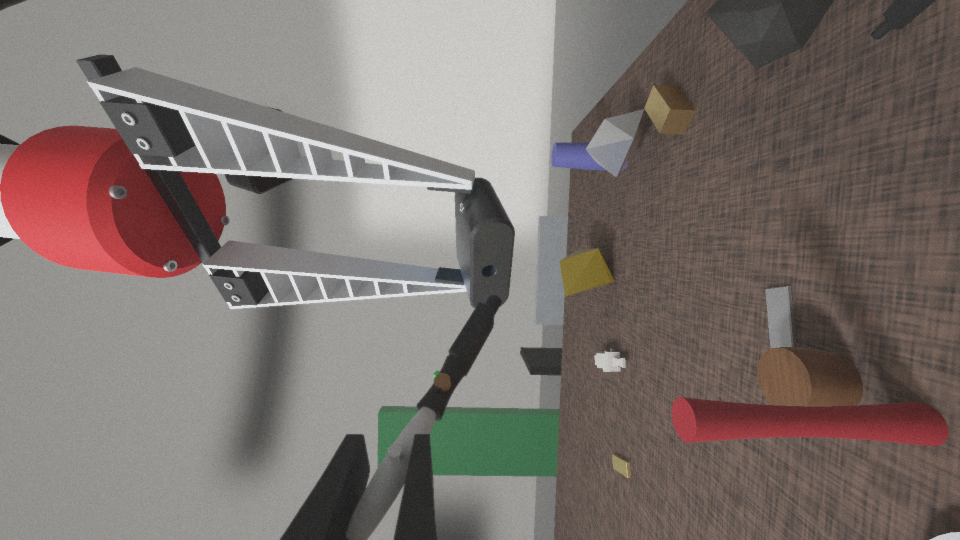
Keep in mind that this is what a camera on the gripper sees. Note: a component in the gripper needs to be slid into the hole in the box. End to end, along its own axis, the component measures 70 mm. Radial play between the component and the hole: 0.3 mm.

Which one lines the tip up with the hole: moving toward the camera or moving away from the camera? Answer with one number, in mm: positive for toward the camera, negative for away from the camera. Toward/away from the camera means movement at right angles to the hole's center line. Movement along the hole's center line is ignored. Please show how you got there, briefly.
Tip at (495, 299), hole at (489, 271)
Gap along the axis ≈ 12.7 mm
Pushed straight in, it lands at (485, 273)
Its miss has a component of 1.4 px away from the camera
Scale that way ≈ 2.09 px/mm
Offset = 1.4 / 2.09 = 0.7 mm
So: 0.7
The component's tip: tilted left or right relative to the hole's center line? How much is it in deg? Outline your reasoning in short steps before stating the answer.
Tip at (495, 299)
50 mm back along its center line: (409, 445)
If it were straight, that would be at (553, 460)
The difference has a component of 132.5 px left
At about 4.45 px/mm, that's 132.5 / 4.45 = 29.8 mm
Its rear end leans asin(29.8 / 50) = 37° that way, so its tip points right
So: right, 37°
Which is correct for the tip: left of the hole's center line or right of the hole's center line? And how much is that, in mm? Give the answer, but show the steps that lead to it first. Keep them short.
Tip at (495, 299), hole at (489, 271)
Gap along the axis ≈ 12.7 mm
Pushed straight in, it lands at (485, 273)
Its miss has a component of 3.9 px left
Scale that way ≈ 2.91 px/mm
Offset = 3.9 / 2.91 = 1.3 mm
So: left, 1.3 mm
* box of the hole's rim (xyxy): [481, 265, 496, 276]
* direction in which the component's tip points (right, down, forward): [0.42, -0.61, 0.67]
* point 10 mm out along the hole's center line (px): (496, 291)
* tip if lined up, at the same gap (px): (498, 297)
